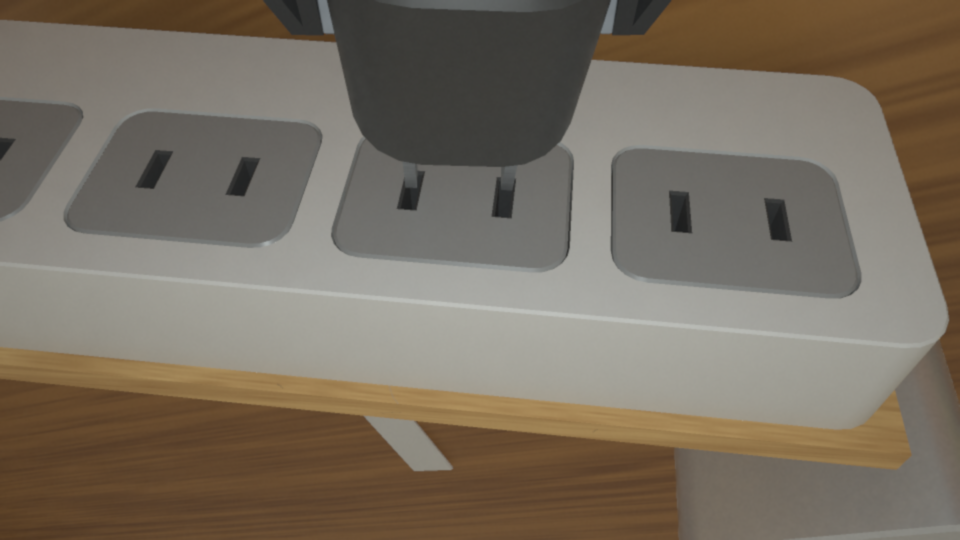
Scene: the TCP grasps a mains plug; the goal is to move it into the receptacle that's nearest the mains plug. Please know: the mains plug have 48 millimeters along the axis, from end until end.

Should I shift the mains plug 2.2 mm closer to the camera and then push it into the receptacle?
Not yet. Swing the mains plug's back end 20° farther from the camera, pivoting on its tip. Roll it 6° clockwise, as seen from its back end. Then make that move, and slide it straight in.
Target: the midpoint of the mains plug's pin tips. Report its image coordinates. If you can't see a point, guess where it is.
(459, 168)
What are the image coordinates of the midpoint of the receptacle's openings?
(457, 193)
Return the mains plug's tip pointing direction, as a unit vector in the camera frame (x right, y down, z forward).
[-0.05, 0.30, 0.95]
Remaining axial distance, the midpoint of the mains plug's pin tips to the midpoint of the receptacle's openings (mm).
2.5 mm
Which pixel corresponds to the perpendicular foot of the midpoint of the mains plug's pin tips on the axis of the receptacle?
(457, 180)
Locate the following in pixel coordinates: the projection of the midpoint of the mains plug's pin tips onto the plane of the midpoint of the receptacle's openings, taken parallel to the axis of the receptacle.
(459, 181)
